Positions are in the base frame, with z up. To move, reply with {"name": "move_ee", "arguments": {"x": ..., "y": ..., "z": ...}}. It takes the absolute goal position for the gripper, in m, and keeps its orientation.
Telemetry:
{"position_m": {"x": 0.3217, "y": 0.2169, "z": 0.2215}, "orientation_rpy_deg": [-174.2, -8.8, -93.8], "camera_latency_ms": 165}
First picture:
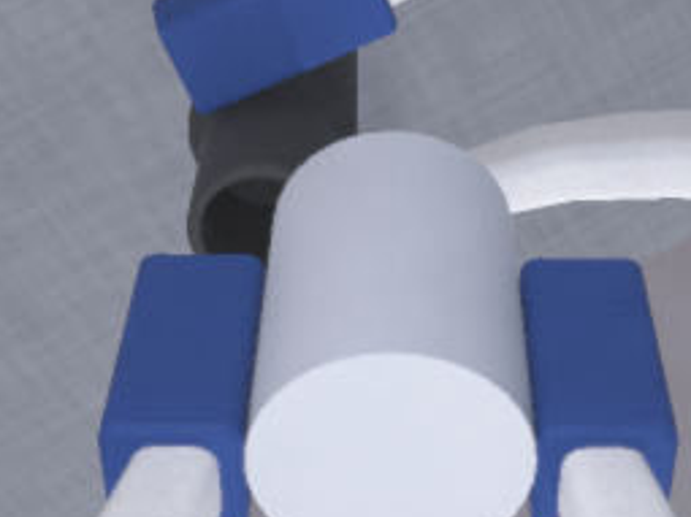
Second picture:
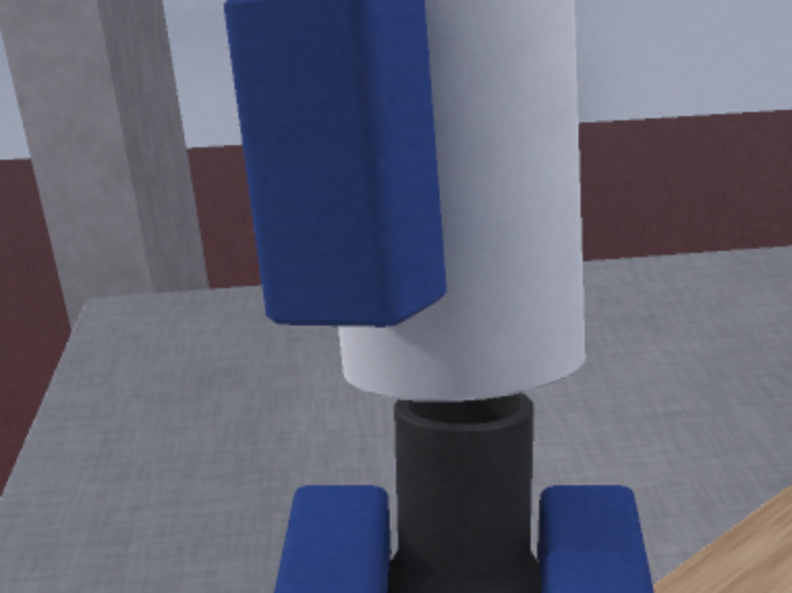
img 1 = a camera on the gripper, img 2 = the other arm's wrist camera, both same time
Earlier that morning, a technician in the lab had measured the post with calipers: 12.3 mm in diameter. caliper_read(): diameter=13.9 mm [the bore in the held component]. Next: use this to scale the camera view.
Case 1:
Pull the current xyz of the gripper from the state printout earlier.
{"x": 0.3217, "y": 0.2169, "z": 0.2215}
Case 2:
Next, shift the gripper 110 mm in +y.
{"name": "move_ee", "arguments": {"x": 0.3217, "y": 0.3269, "z": 0.2215}}
